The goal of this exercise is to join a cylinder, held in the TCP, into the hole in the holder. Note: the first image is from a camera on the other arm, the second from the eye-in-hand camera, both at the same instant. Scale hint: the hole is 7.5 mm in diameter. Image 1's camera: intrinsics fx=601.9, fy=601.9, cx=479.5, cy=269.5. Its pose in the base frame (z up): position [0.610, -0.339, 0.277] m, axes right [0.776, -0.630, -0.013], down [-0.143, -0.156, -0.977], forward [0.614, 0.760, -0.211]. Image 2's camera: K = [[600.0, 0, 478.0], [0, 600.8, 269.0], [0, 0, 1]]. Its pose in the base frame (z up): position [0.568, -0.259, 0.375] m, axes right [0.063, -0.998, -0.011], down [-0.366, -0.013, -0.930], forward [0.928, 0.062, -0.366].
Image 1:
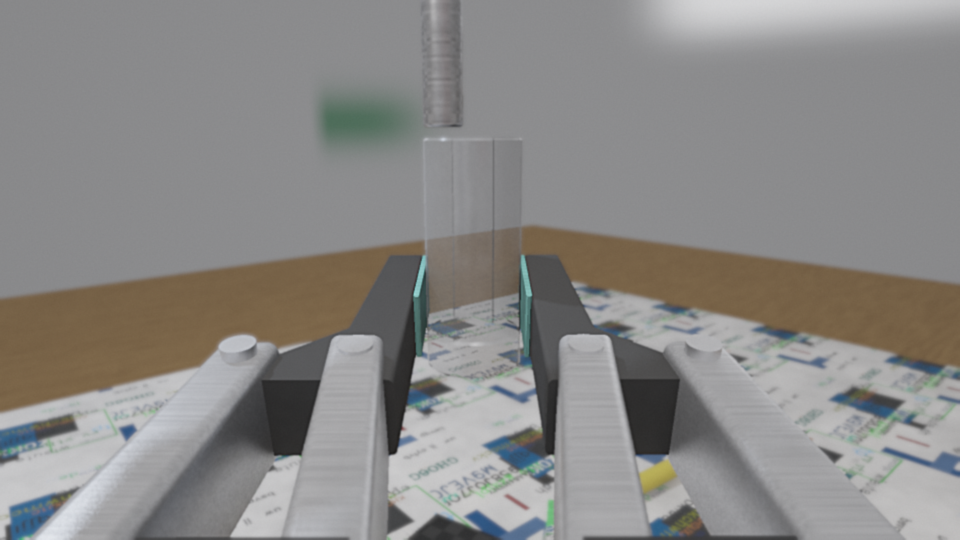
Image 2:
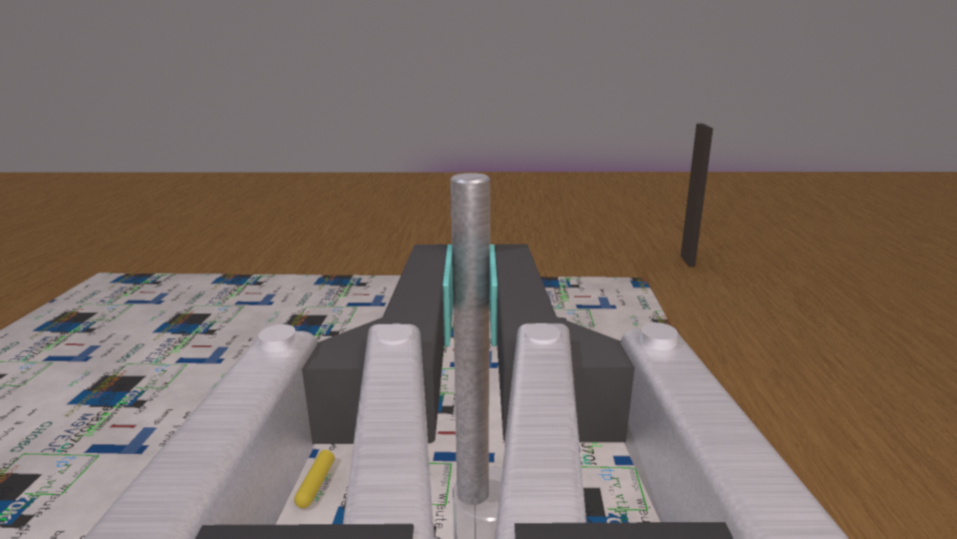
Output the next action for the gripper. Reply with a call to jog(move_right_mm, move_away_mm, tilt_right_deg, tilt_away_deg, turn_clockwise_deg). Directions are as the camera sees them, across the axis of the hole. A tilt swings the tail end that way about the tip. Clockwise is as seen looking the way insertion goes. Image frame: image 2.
jog(4.0, 3.4, 0, 0, 0)
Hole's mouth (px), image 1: (472, 137)
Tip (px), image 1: (443, 127)
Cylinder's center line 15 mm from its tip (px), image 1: (441, 37)
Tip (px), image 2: (472, 494)
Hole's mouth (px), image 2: (490, 490)
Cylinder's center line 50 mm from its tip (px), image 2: (471, 288)
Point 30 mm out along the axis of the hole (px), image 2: (491, 377)
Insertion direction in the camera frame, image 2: [0.00, 0.93, 0.36]
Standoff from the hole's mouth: 1.9 mm
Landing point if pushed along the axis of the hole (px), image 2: (472, 501)
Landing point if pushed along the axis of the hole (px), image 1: (443, 137)
